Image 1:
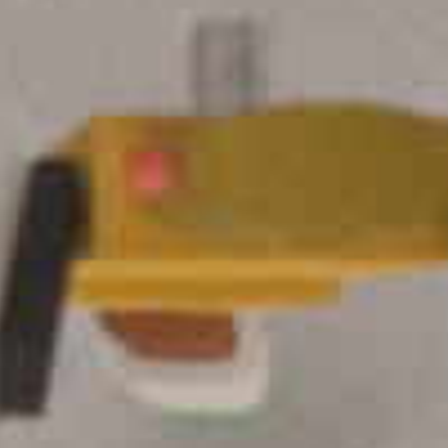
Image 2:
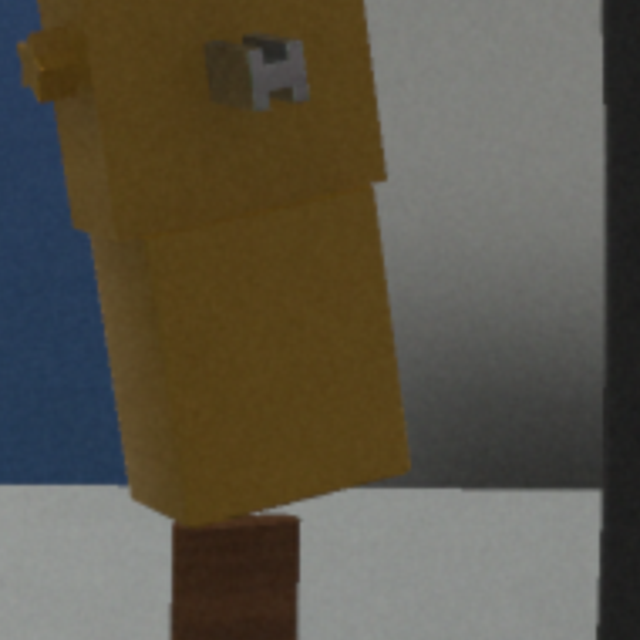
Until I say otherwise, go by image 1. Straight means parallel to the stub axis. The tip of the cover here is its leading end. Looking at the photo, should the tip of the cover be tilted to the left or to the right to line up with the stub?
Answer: To the right.
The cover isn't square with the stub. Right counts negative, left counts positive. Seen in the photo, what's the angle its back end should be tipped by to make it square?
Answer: 10°
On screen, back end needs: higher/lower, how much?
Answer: Higher, 2°
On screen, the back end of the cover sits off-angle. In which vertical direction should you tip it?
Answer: Up
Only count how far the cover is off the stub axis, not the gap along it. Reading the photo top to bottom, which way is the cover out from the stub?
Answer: Toward the top
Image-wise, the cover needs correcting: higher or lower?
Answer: Lower
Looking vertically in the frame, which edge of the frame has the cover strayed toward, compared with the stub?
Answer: The top edge
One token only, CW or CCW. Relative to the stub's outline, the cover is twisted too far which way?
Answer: CCW
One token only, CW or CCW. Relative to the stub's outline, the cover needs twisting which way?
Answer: CW
